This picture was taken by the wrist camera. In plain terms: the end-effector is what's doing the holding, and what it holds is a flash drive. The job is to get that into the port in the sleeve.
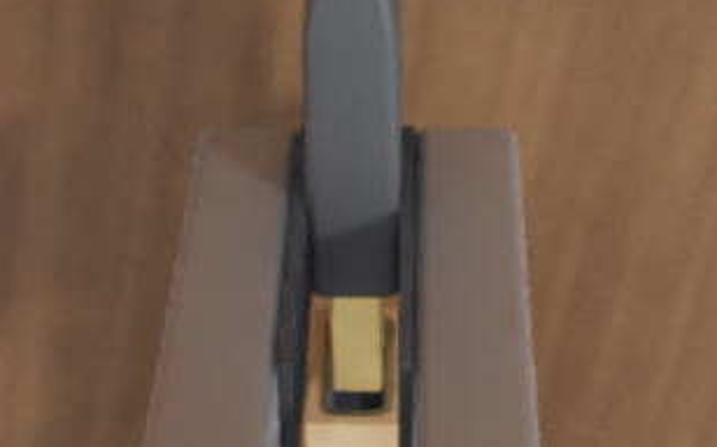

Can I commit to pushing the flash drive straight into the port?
Yes. It's lined up and straight, so push it straight in.
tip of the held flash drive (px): (359, 349)
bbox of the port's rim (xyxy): [327, 321, 387, 410]
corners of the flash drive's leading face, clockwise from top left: (338, 309), (384, 309), (382, 392), (332, 392)
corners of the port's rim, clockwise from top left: (333, 321), (387, 321), (384, 410), (327, 410)
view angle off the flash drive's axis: 50°
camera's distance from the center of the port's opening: 19.1 cm
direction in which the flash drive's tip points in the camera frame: [0.00, 0.88, 0.47]
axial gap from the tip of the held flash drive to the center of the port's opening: 1.5 mm
